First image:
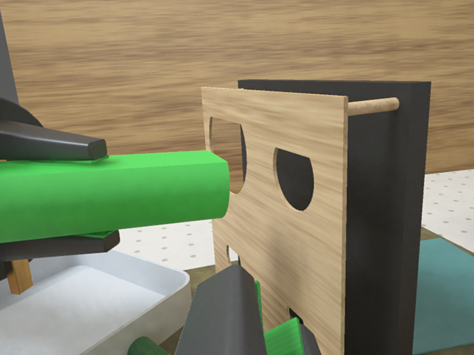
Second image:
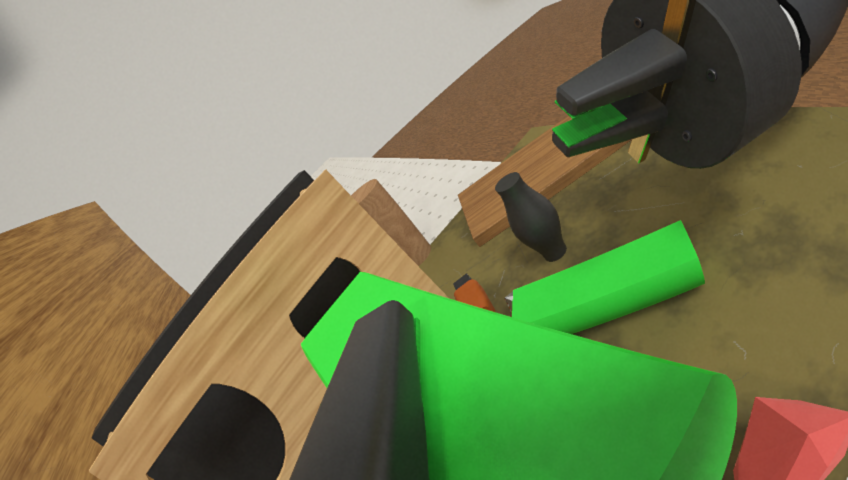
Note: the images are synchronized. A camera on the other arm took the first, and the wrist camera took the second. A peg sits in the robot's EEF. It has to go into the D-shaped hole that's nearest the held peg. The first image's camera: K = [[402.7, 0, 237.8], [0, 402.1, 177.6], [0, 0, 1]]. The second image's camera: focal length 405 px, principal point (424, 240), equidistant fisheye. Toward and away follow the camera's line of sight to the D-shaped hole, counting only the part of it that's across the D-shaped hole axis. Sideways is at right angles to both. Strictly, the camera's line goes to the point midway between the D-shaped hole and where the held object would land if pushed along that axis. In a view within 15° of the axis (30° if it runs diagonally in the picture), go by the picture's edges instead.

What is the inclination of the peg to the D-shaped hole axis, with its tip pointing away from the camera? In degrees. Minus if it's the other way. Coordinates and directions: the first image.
-3

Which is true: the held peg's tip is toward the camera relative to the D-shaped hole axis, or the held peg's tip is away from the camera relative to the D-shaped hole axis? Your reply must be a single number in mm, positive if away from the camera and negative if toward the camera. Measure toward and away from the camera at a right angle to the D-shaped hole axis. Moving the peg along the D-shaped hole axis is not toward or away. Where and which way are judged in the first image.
4.3

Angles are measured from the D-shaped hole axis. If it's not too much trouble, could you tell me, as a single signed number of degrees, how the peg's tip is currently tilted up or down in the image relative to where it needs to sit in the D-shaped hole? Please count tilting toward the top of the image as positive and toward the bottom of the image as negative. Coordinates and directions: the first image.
-5°

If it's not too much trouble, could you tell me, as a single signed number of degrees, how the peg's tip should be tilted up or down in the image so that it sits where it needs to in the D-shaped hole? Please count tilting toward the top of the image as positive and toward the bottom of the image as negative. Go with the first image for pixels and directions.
+5°
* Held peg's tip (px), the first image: (217, 178)
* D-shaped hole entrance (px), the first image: (291, 173)
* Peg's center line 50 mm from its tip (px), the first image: (98, 187)
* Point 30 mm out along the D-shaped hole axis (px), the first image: (233, 184)
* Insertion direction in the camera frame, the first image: [0.91, -0.16, 0.38]
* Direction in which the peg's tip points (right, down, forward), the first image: [0.94, -0.07, 0.33]
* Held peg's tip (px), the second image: (354, 327)
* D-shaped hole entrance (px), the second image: (331, 302)
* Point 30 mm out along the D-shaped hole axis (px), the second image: (362, 316)
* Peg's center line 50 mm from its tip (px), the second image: (428, 382)
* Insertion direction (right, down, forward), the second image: [-0.55, -0.02, 0.84]
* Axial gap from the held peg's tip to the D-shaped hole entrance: 35.3 mm
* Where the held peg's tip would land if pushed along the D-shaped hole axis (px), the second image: (318, 308)
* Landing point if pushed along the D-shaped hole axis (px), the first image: (285, 166)

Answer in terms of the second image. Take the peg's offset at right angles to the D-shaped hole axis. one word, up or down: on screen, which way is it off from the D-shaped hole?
down

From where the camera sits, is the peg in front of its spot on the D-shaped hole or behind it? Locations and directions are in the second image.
in front

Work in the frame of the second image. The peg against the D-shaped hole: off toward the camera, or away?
toward the camera
